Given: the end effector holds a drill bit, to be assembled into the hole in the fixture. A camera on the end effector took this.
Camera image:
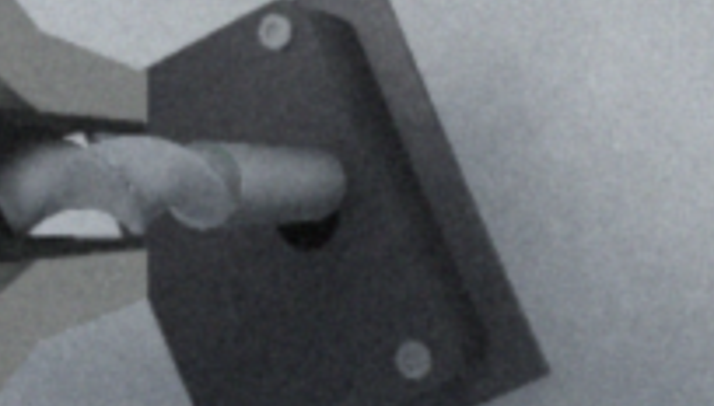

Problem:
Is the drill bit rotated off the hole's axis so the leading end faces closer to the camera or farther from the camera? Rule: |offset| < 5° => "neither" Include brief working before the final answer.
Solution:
If it were straight, the drill bit would be seen about 20° from end-on
It's seen about 18° from end-on
Its back end leans 20 - 18 = 2° closer to the camera, so its leading end points farther from the camera
Answer: neither

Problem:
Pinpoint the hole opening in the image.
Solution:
(306, 216)

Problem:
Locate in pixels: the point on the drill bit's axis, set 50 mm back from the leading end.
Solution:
(188, 184)

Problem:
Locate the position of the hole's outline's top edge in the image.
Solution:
(305, 181)

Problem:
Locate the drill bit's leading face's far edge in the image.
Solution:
(289, 185)

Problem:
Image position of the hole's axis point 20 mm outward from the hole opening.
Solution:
(260, 219)

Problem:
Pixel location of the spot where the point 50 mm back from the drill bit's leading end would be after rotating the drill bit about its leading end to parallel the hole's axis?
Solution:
(179, 183)

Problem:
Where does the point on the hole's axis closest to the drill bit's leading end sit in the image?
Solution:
(301, 217)

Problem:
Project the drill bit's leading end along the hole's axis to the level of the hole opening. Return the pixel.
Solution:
(320, 184)
